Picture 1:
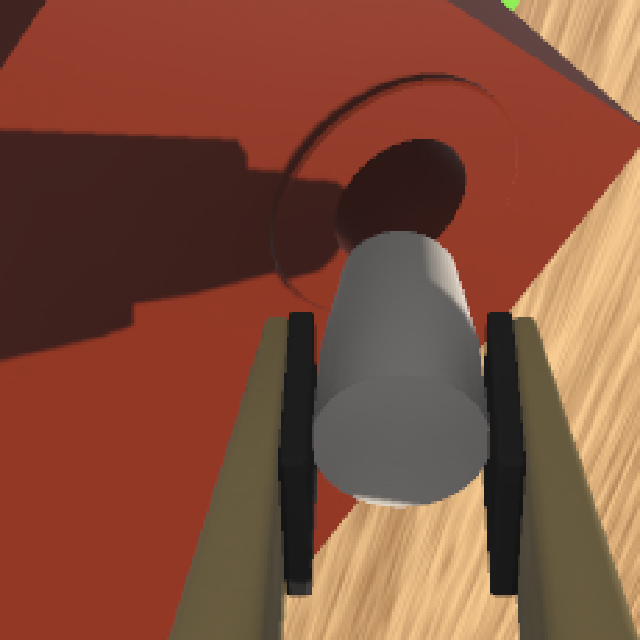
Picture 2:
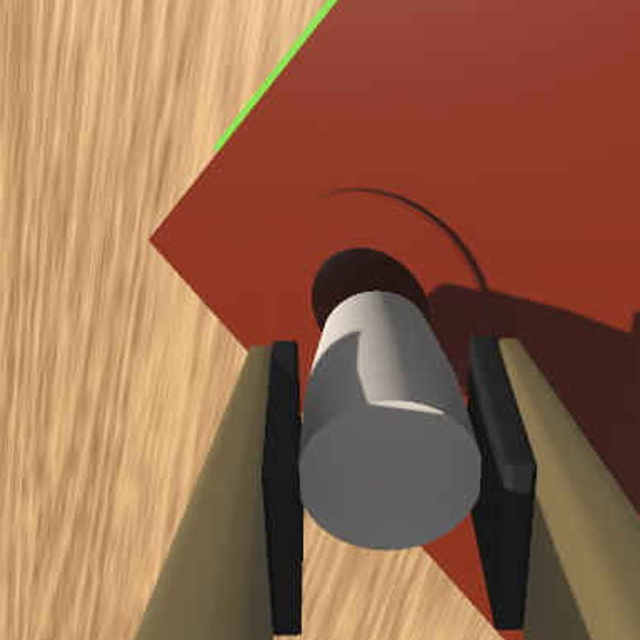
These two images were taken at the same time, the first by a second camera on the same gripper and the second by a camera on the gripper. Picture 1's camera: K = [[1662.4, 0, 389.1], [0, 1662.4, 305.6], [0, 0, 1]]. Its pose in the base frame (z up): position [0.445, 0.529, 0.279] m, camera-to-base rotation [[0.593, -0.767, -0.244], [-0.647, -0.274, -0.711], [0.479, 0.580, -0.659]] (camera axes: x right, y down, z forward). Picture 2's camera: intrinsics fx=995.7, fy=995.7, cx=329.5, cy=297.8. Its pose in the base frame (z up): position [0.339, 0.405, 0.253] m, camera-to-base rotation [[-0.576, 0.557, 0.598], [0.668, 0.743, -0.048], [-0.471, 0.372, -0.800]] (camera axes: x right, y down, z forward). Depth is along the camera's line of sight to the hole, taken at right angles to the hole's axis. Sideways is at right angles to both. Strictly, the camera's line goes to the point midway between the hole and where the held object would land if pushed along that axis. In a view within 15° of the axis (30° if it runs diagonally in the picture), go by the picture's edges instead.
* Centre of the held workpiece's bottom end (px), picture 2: (375, 338)
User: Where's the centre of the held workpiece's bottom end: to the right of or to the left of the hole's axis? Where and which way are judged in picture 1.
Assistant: Left
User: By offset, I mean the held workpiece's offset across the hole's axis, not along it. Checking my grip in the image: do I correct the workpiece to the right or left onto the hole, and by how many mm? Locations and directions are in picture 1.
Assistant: Right, 5.3 mm
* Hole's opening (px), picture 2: (369, 310)
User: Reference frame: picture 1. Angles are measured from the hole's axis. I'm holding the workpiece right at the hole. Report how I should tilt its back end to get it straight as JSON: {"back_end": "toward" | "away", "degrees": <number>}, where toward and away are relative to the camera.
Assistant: {"back_end": "away", "degrees": 19}
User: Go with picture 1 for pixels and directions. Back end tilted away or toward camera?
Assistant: toward
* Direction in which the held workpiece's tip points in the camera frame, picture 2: [-0.01, -0.46, 0.89]
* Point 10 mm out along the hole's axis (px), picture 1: (447, 254)
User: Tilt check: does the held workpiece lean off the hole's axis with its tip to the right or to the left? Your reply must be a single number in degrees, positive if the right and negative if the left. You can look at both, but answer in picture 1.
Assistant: 22
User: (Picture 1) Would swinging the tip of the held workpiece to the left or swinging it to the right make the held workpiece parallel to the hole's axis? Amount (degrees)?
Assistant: 22° left
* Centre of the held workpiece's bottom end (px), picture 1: (399, 277)
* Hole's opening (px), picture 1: (401, 203)
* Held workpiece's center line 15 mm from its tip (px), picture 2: (383, 413)
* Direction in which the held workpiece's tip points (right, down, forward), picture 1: [0.00, -0.62, 0.79]
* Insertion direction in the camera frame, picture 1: [-0.48, -0.58, 0.66]
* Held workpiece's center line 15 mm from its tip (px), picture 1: (400, 370)
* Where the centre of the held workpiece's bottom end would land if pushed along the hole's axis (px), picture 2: (409, 307)
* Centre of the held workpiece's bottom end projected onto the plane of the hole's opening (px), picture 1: (358, 228)
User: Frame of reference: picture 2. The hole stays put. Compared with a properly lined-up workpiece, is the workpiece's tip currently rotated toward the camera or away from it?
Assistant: The tip is rotated 18° away from the camera.
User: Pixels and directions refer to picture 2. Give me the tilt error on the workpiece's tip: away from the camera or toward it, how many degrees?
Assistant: Away from the camera, 18°
